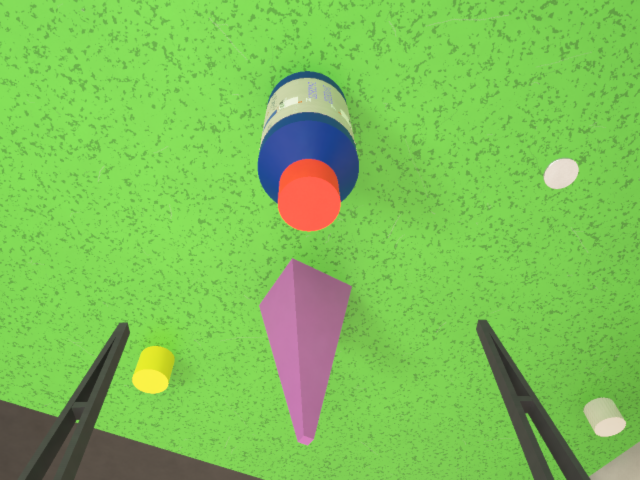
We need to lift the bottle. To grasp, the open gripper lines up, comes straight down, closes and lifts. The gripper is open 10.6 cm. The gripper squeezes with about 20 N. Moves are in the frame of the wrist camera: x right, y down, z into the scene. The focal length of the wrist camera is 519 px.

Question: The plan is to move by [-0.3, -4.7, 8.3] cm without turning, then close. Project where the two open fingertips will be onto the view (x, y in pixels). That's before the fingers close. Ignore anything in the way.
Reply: [188, 195] and [415, 194]

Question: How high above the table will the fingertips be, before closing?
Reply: 10.9 cm

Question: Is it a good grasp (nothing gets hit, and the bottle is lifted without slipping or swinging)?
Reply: Yes
